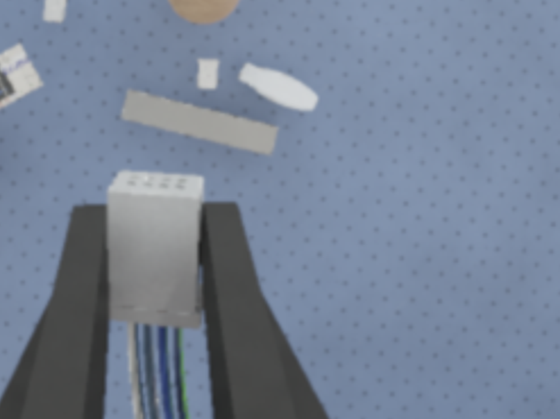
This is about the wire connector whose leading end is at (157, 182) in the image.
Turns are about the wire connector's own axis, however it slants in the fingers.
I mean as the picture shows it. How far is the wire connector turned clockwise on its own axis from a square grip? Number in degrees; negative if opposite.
9

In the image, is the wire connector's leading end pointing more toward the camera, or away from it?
toward

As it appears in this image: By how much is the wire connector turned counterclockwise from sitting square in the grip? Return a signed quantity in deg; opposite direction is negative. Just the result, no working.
-9
